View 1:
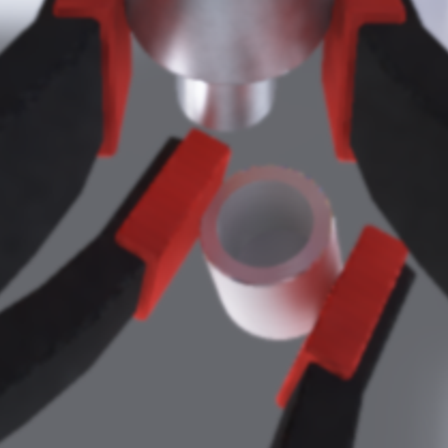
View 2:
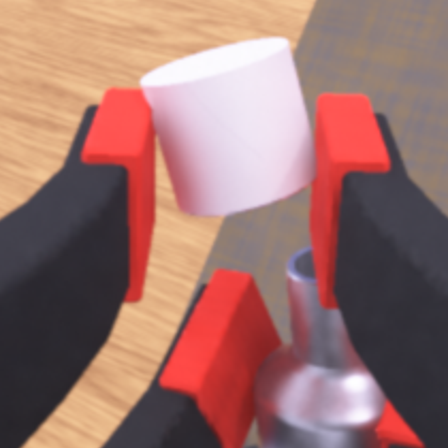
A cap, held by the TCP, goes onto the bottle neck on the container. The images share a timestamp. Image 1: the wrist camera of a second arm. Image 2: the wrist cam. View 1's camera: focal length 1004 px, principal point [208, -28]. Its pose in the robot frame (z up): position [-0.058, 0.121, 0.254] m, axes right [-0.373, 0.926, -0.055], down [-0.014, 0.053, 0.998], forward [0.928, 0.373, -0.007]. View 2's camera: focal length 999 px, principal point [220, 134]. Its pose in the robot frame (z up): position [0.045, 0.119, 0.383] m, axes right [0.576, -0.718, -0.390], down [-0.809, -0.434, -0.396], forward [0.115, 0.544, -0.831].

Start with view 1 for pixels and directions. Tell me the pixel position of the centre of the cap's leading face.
[264, 222]
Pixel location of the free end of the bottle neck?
[225, 91]
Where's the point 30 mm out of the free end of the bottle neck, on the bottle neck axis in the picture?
[222, 215]
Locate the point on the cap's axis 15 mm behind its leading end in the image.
[280, 277]
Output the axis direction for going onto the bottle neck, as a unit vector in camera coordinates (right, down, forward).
[0.00, -0.68, -0.73]
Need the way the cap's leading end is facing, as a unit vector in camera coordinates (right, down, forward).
[-0.18, -0.68, -0.71]
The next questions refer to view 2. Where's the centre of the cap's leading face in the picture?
[249, 188]
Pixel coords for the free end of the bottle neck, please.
[332, 262]
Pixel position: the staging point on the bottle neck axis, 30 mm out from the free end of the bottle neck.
[316, 26]
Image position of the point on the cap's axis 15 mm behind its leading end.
[214, 63]
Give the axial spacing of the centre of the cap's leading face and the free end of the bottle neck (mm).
13.5 mm
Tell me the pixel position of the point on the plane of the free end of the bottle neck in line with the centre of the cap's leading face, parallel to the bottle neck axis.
[259, 293]
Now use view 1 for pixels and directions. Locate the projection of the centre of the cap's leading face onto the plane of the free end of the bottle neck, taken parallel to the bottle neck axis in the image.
[269, 164]
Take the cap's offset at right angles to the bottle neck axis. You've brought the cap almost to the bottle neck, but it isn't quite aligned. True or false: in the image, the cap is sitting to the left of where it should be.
False
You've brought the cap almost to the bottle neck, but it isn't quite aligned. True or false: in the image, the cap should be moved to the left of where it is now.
True
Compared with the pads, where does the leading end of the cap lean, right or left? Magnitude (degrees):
left, 17°
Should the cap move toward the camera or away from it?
away
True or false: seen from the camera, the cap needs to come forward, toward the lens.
False
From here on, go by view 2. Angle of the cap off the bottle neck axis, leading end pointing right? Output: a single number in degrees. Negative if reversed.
+10
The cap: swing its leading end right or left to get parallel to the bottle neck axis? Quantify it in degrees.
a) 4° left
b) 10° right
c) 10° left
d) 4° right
c
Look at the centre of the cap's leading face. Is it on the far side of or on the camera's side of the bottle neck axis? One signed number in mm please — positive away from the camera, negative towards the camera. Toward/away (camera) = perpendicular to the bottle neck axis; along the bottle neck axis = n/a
-6.7
